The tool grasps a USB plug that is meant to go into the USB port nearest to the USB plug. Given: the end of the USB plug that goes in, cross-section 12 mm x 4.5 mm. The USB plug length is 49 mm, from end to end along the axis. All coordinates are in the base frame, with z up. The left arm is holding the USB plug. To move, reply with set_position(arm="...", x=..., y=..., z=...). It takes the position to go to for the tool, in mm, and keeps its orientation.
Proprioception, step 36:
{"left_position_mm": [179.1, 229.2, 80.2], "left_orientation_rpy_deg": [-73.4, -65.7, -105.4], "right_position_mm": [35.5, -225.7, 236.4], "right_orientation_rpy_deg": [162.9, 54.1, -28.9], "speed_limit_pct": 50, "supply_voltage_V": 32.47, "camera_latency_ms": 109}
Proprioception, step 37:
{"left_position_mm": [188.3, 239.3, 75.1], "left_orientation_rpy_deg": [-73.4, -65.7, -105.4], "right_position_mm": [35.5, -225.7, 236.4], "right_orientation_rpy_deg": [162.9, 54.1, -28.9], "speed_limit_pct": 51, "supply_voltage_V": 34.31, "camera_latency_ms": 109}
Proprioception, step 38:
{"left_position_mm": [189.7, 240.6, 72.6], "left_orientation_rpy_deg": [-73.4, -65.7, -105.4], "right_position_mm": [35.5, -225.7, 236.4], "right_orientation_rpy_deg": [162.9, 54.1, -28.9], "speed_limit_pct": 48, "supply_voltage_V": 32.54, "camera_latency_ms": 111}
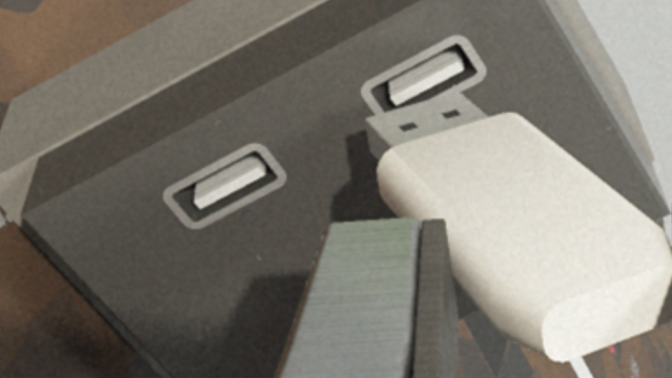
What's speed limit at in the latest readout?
48%
